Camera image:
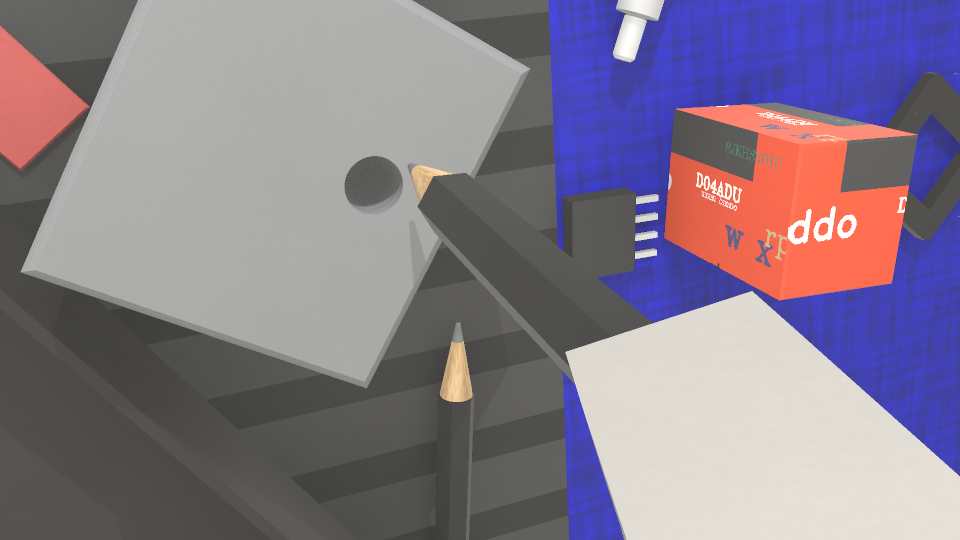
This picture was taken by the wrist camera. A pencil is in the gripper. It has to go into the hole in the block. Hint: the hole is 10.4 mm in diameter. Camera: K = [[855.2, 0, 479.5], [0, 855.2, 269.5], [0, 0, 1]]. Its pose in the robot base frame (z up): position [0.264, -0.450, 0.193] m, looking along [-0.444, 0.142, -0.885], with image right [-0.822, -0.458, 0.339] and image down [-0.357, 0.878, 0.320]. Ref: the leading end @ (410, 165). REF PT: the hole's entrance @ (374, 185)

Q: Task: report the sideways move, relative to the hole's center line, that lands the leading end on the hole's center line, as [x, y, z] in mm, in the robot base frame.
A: [2.0, 6.3, 0.0]
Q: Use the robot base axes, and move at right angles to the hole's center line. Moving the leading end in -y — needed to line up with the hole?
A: no
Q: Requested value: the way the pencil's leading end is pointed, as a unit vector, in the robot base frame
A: [0.04, -0.04, -1.00]
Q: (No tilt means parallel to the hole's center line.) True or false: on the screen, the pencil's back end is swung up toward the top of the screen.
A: False
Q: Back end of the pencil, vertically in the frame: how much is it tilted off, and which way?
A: 3.4°, down
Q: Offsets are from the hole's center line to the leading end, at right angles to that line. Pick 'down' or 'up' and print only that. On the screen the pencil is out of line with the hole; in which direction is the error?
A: up
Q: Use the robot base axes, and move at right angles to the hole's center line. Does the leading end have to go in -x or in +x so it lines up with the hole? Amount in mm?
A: +x, 2.0 mm
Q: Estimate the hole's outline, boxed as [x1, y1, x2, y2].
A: [344, 156, 402, 214]
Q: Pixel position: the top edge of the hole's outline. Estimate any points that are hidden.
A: (372, 156)
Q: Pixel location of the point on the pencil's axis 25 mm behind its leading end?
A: (461, 213)
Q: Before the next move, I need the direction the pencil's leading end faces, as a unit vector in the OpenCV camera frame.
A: [-0.36, -0.37, 0.86]
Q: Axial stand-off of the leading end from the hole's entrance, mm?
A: 6.6 mm
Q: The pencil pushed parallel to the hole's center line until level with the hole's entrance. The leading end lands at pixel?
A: (400, 157)
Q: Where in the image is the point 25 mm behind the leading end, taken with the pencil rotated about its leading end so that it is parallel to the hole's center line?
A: (457, 203)
